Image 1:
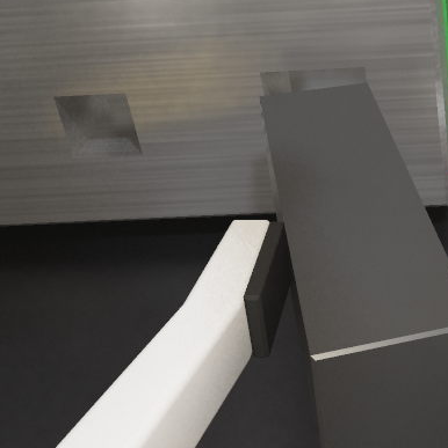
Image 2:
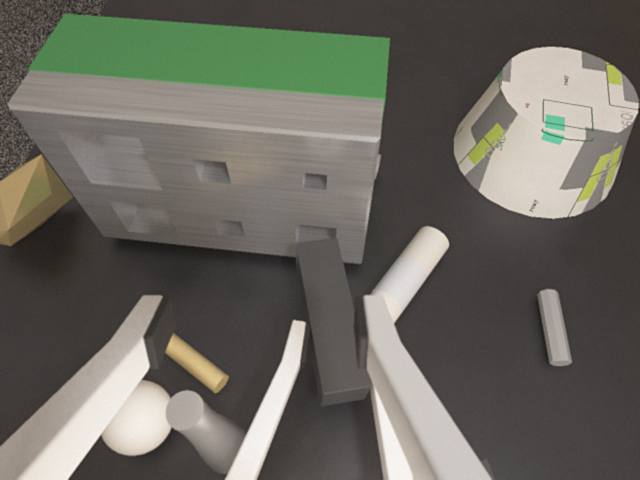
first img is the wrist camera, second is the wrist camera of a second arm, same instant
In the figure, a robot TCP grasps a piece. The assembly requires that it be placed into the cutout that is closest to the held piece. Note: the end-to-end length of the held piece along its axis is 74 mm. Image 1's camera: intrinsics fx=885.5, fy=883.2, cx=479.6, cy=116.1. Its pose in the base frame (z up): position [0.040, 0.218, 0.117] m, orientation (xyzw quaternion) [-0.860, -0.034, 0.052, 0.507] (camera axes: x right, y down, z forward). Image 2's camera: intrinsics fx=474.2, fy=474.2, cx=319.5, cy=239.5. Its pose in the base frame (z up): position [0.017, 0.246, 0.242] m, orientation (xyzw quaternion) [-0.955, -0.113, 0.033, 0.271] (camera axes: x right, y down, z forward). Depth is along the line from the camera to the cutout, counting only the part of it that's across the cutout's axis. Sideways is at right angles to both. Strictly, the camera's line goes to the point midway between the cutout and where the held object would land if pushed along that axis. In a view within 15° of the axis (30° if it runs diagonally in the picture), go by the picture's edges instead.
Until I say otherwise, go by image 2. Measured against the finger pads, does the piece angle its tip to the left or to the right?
left
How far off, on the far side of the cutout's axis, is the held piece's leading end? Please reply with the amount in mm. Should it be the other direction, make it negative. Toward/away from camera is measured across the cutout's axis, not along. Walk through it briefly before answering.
Image 2: tip at [315, 250], cutout at [315, 237]
Image 1: tip at [318, 135], cutout at [319, 115]
Let g be the gap along the axis, d the offset away from image 2's camera, and s the offset to the right in image 2
s ≈ 1.1 mm
In image 2 it looks 7.0 mm out along the axis: 0.85 g + 0.53 d = 7.0
In image 1 it looks 3.7 mm out along the axis: 0.51 g + 0.82 d - 0.28 s = 3.7
Solving: g = 8.5 mm, d = -0.4 mm
Final answer: -0.4
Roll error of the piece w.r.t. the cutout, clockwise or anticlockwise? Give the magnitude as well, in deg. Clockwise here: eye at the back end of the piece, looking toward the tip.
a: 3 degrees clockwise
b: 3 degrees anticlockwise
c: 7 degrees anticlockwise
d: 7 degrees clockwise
a
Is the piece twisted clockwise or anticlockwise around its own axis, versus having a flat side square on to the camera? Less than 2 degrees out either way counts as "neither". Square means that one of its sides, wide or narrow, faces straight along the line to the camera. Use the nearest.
clockwise
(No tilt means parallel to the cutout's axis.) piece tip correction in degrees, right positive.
17
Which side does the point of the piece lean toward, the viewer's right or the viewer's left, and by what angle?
The viewer's left, 17°
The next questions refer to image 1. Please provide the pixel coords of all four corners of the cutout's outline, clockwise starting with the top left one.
[259, 72], [364, 67], [376, 157], [277, 161]
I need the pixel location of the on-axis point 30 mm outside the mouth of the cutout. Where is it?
[292, 197]
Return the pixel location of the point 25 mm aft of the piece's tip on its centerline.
[338, 200]
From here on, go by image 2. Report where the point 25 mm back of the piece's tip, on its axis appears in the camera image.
[324, 294]
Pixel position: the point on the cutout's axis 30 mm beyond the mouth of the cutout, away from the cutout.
[307, 288]
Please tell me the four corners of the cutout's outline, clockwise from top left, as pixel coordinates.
[294, 223], [336, 228], [335, 249], [296, 245]
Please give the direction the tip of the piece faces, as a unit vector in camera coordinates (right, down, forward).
[-0.17, -0.83, 0.52]
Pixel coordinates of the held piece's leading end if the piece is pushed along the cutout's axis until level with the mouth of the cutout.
[317, 237]
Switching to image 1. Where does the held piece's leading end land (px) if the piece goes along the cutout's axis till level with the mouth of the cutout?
[324, 115]
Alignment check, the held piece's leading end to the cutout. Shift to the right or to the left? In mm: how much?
1.0 mm left
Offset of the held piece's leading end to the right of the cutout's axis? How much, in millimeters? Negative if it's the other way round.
1.0
